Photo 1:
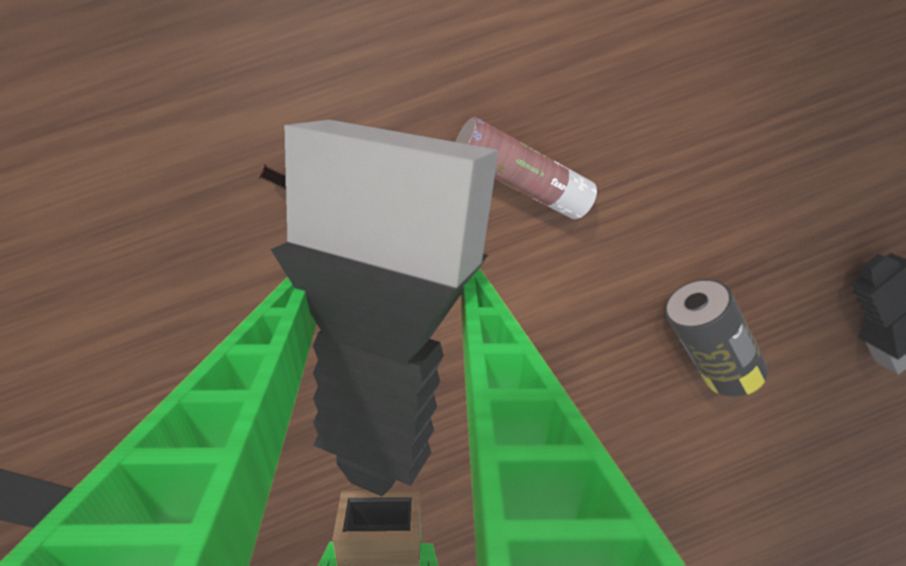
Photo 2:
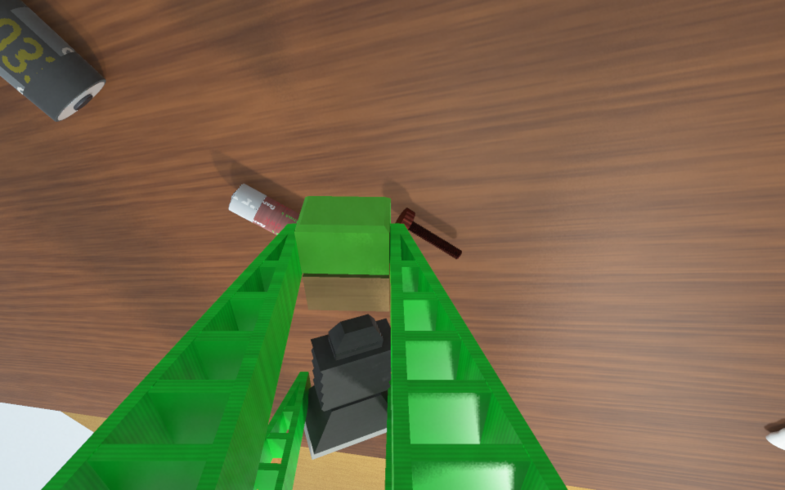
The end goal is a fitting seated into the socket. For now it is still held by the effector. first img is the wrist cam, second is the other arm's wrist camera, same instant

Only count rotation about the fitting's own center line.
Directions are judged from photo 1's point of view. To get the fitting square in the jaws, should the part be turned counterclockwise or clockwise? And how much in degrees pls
23° counterclockwise
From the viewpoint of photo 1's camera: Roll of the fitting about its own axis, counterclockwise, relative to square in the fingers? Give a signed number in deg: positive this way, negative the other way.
-23
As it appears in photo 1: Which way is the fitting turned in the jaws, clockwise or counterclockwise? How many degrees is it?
23° clockwise
